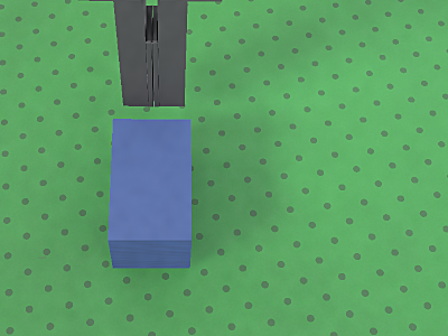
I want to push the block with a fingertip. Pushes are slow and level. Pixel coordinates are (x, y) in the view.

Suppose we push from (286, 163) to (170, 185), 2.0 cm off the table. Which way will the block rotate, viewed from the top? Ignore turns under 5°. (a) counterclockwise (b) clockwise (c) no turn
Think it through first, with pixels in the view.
In the view, it goes mostly left.
The center of mass is at (151, 194). Projected to the push's height, it's at (151, 186).
The push's line passes through the center of mass.
Pushing left, through the center of mass, slides it with almost no turn.
Answer: c
